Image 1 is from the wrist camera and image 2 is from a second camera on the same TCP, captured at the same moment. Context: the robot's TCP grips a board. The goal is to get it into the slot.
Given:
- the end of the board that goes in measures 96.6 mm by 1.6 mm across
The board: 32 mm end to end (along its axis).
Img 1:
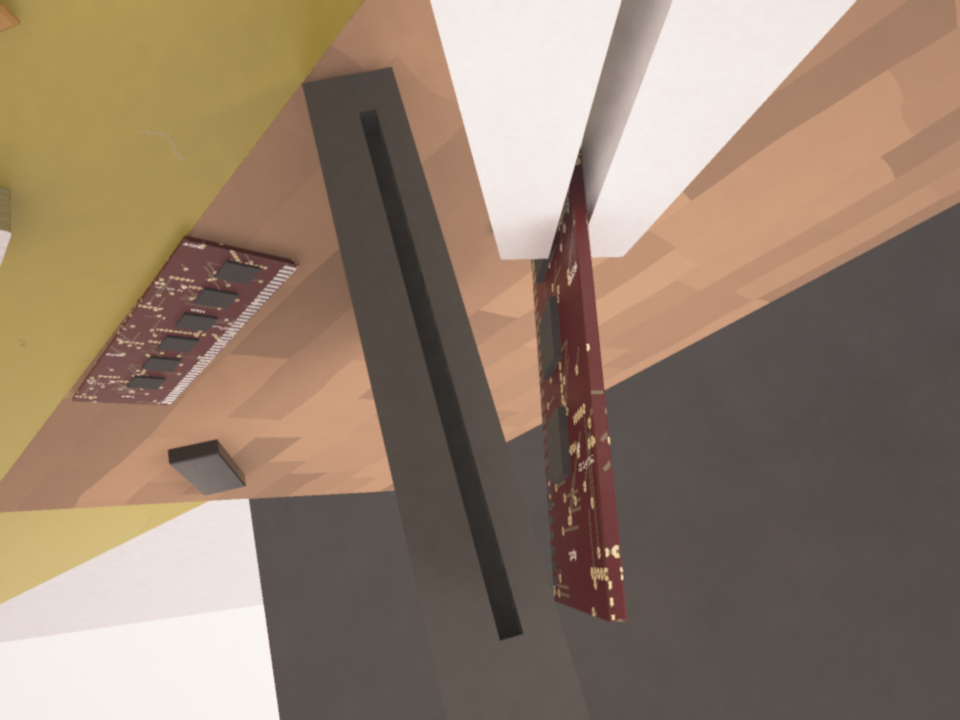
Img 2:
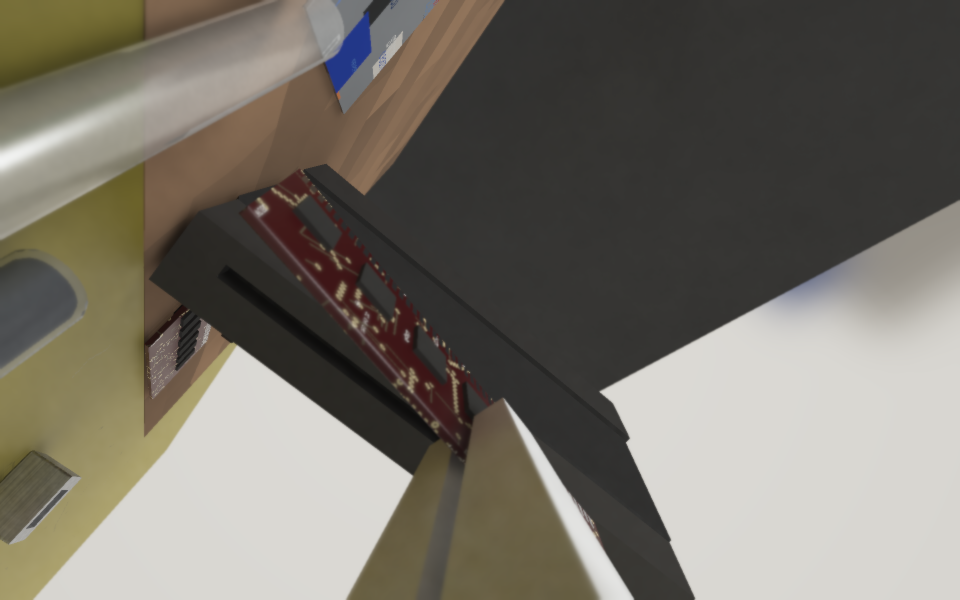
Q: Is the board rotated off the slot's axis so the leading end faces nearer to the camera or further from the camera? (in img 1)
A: further

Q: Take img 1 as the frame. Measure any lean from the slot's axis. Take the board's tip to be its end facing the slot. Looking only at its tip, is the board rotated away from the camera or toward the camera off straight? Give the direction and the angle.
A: Away from the camera, 6°

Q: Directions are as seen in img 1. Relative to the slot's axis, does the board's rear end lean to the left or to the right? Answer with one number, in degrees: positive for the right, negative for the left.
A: 1

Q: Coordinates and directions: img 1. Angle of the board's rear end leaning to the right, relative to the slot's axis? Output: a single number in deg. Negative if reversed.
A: 1

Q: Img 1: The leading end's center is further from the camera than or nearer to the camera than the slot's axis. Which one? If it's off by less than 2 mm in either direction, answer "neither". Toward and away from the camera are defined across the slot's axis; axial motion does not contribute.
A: further

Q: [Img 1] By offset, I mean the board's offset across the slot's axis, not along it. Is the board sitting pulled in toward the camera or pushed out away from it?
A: Pushed out away from the camera, 6.1 mm.

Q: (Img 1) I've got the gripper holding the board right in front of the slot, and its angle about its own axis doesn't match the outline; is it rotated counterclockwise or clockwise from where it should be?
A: It's rotated 13° clockwise from where it should be.

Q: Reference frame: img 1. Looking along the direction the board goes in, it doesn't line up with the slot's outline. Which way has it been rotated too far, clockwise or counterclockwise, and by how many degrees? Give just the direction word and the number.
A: clockwise 13

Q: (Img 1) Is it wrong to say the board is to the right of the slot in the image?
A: No

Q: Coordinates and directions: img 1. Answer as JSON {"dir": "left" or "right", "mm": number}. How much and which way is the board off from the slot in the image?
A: {"dir": "right", "mm": 17.3}
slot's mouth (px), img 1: x=427, y=329
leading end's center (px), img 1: x=537, y=276
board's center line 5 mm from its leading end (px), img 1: x=541, y=262
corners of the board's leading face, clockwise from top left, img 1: x=516, y=42, x=524, y=42, x=564, y=581, x=552, y=581
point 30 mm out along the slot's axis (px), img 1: x=415, y=222
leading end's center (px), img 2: x=462, y=370
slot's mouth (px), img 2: x=410, y=415
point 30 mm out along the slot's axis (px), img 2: x=391, y=495
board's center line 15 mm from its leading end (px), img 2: x=466, y=409
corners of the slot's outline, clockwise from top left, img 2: x=229, y=266, x=577, y=535, x=567, y=544, x=219, y=279
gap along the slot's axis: 8.7 mm
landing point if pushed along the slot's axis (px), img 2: x=463, y=354
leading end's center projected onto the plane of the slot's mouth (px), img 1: x=531, y=302
